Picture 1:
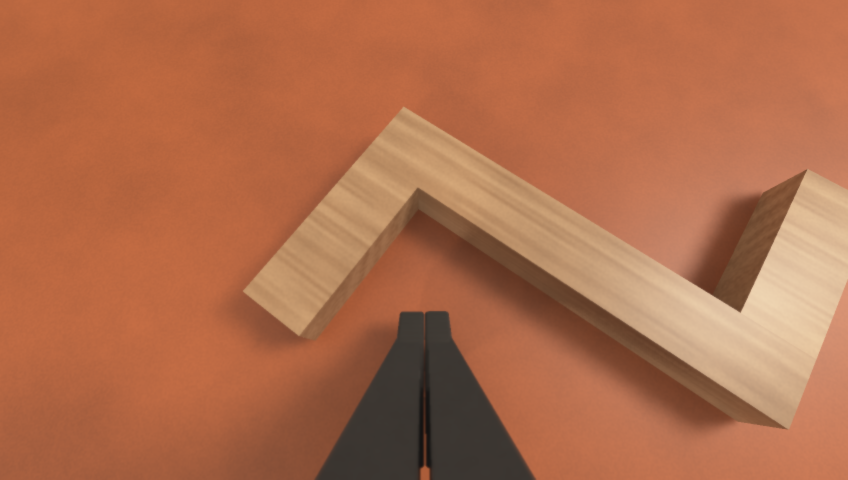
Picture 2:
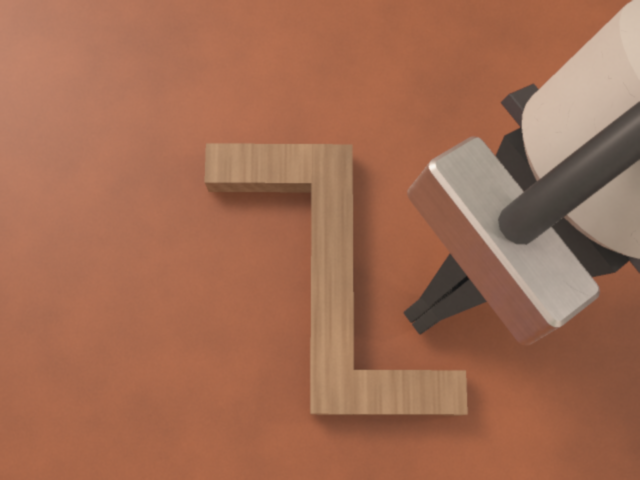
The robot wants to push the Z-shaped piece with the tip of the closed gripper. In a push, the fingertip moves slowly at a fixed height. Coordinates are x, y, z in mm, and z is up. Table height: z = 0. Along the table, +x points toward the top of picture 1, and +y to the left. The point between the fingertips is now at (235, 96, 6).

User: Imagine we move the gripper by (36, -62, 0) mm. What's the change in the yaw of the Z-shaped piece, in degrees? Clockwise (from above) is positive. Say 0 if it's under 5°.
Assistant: 0
